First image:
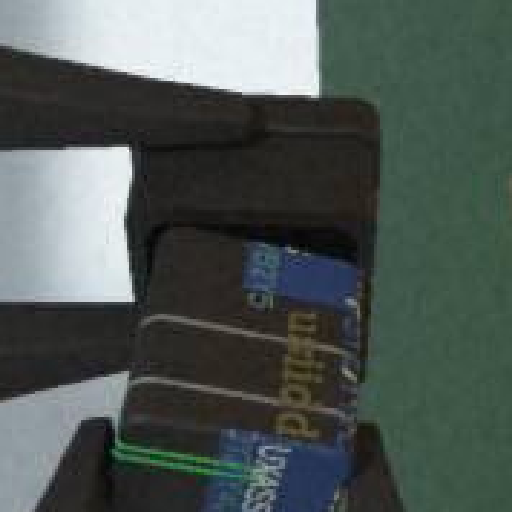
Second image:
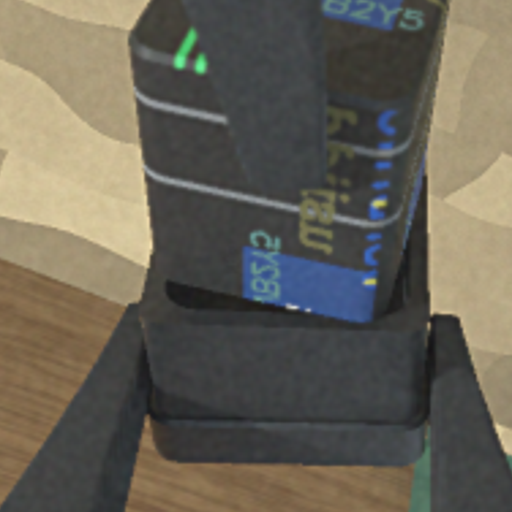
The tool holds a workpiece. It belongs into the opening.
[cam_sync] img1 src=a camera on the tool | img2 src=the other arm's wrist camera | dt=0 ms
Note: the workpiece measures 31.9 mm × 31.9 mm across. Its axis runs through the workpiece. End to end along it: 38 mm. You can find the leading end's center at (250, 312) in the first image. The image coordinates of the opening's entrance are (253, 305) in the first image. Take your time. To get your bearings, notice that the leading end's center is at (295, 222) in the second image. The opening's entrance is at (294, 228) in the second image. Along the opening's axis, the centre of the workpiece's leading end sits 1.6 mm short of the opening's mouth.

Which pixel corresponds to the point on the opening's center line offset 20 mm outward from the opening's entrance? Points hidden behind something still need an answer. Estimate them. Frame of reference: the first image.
(248, 394)
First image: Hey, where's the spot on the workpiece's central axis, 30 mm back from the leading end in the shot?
(230, 458)
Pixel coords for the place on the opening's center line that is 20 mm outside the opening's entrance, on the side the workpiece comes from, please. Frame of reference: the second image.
(291, 116)
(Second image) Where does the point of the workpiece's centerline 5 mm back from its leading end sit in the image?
(296, 197)
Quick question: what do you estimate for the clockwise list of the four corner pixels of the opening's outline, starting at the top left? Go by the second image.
(192, 148), (409, 160), (410, 317), (159, 308)
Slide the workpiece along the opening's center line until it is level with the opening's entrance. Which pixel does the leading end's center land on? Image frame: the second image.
(295, 230)
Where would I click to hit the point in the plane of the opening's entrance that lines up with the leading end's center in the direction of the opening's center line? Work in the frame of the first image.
(250, 305)
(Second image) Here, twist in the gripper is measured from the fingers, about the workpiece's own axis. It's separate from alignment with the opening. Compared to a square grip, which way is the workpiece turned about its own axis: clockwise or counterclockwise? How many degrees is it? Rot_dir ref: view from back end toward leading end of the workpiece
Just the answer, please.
Clockwise, 11°
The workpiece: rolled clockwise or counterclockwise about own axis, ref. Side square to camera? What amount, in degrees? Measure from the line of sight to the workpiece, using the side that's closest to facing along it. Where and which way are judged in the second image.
Clockwise, 14°
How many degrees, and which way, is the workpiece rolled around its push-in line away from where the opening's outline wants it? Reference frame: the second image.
11° clockwise.
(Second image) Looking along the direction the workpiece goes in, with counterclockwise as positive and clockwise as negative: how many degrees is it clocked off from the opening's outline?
-11°
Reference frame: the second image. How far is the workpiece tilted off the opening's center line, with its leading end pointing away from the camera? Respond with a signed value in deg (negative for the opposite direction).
3
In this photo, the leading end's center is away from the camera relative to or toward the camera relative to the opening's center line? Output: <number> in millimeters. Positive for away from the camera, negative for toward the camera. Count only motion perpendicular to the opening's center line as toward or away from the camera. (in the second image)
-1
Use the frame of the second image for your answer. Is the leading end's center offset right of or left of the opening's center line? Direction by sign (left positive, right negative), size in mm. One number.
0
